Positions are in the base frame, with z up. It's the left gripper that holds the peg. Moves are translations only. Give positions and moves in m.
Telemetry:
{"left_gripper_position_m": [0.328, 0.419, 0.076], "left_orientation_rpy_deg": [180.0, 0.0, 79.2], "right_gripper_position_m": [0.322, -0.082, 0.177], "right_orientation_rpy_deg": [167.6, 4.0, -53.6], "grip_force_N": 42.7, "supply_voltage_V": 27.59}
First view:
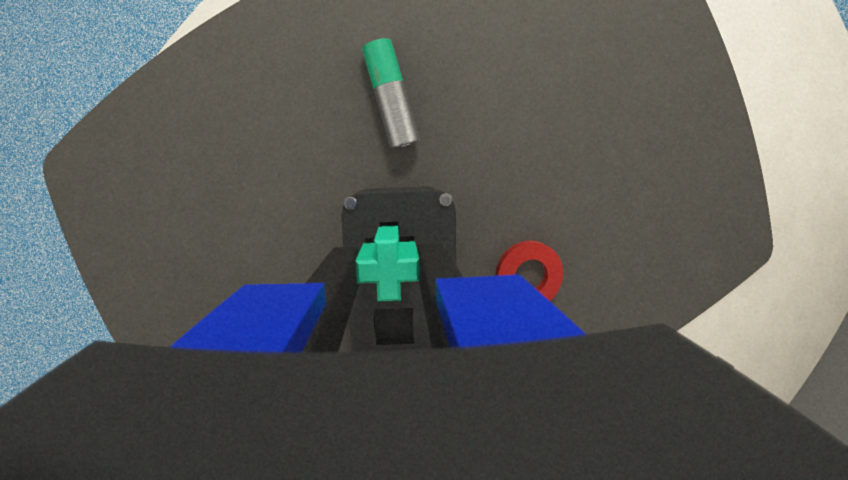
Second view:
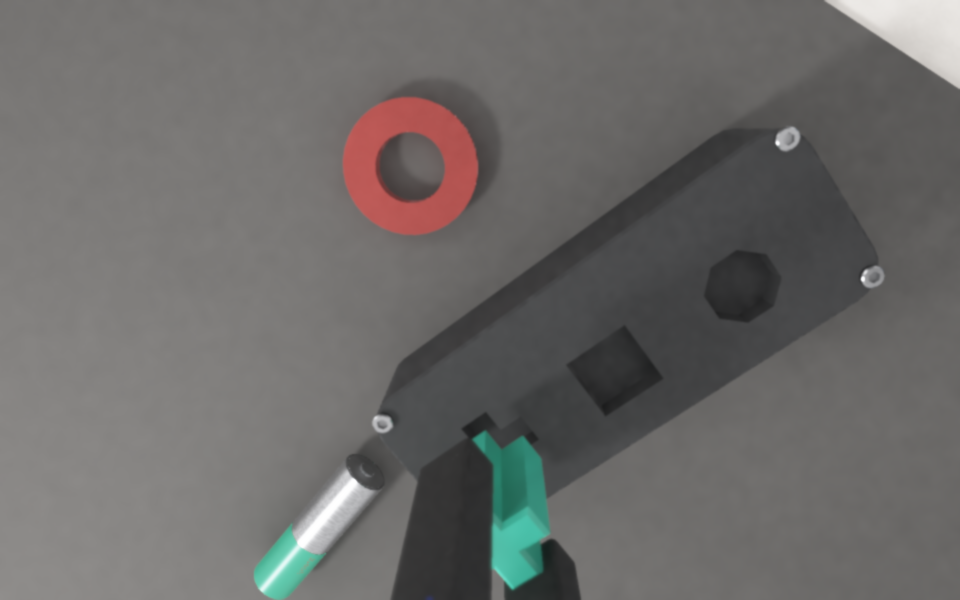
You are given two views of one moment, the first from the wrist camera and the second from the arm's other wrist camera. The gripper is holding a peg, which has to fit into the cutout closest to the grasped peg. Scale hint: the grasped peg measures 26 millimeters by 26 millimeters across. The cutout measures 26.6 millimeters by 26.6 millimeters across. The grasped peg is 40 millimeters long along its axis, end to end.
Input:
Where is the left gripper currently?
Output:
[0.328, 0.419, 0.076]
